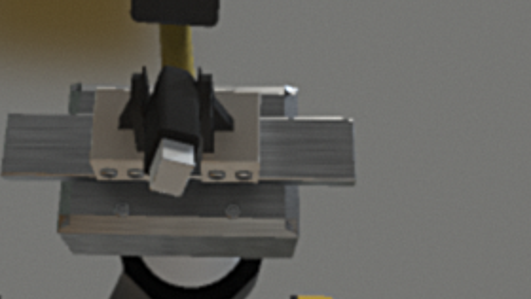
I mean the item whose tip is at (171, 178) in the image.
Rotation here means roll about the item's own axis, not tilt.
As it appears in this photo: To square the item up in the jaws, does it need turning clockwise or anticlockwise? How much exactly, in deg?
19 degrees anticlockwise
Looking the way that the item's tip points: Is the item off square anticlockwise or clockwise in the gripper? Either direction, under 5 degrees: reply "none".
Anticlockwise
